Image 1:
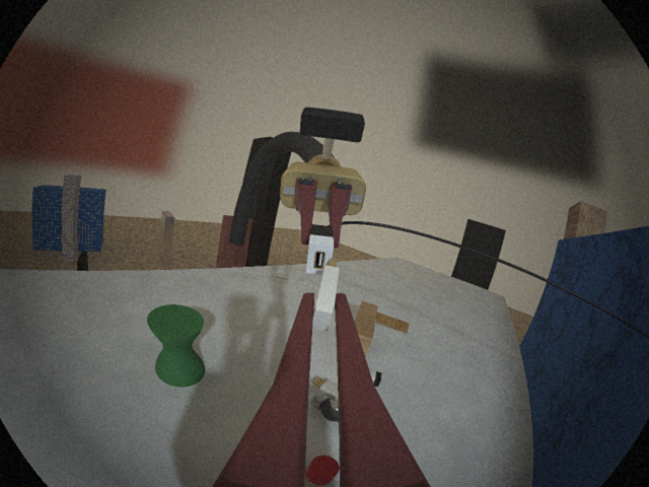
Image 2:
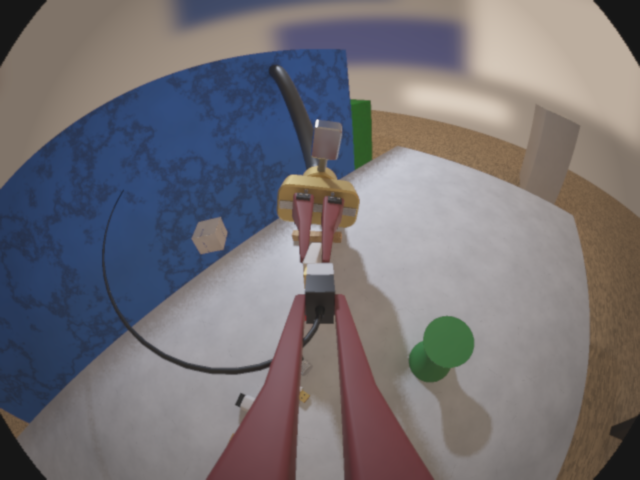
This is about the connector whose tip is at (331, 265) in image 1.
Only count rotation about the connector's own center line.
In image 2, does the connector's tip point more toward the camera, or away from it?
Toward

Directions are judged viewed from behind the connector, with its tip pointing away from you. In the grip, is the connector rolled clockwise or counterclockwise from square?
Clockwise
